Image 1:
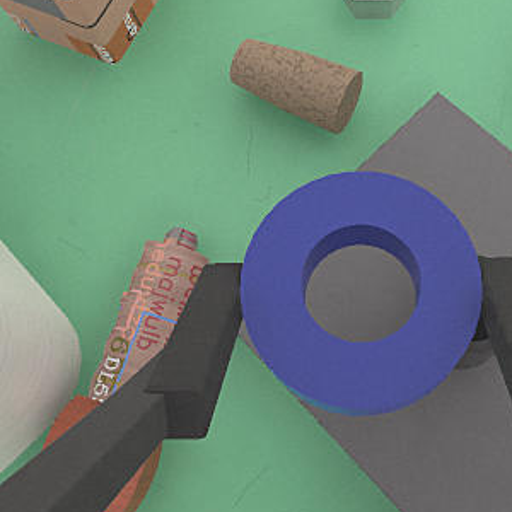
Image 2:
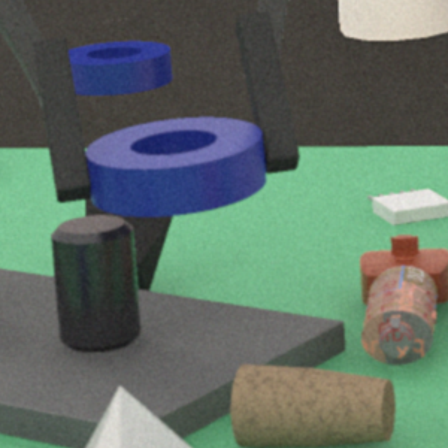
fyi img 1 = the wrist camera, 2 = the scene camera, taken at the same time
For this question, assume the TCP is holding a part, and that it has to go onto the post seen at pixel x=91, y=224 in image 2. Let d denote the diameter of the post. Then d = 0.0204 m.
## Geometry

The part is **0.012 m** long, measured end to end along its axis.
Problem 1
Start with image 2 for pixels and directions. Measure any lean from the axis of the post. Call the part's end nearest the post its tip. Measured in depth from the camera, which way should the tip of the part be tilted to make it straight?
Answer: Toward the camera
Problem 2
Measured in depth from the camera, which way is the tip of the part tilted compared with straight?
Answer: Away from the camera
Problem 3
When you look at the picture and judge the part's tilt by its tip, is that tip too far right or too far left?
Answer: The tip is too far right.
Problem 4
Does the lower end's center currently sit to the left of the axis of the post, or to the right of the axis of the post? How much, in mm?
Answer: right, 22 mm
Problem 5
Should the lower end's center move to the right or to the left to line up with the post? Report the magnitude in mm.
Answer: left, 22 mm
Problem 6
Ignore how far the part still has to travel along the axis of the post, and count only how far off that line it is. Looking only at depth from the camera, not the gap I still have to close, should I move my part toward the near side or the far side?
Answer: Toward the near side.
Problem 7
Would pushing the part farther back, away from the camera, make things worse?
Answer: Yes
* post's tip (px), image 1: (472, 300)
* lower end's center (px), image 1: (360, 298)
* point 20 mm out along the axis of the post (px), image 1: (484, 276)
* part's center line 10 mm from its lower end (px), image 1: (360, 284)
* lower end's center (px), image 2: (179, 189)
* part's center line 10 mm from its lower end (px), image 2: (174, 150)
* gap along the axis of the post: 6 mm
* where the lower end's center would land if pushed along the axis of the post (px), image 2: (181, 213)
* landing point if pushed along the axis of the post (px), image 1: (361, 304)
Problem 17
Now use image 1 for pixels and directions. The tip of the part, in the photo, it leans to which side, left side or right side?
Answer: left
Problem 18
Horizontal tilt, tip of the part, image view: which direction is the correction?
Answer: Right
